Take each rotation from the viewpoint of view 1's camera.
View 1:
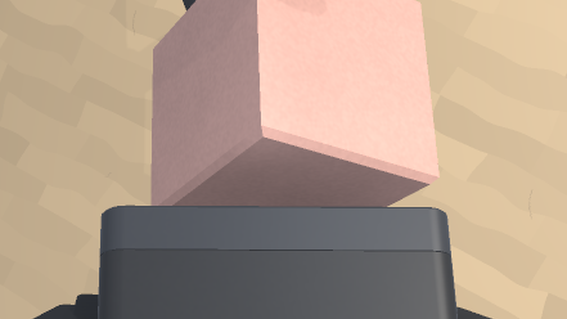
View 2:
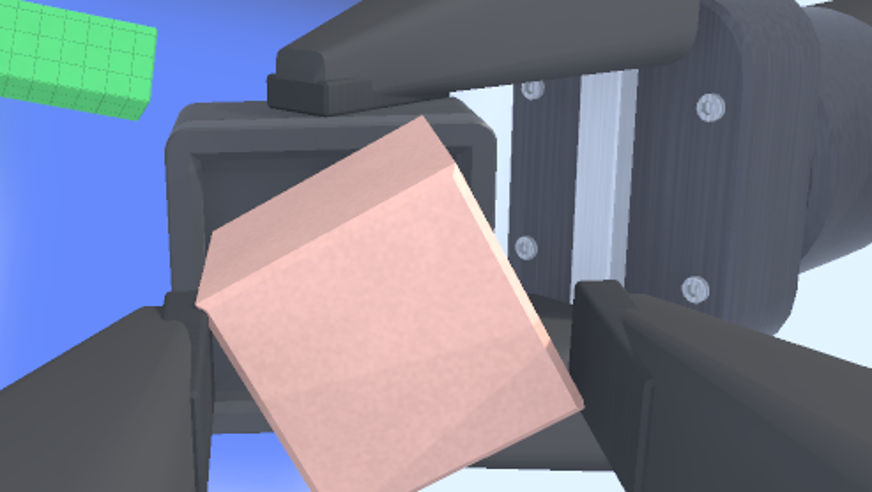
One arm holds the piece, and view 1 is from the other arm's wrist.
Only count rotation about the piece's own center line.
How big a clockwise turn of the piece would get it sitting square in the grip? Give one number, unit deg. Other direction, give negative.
-28

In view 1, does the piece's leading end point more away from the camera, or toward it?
Toward
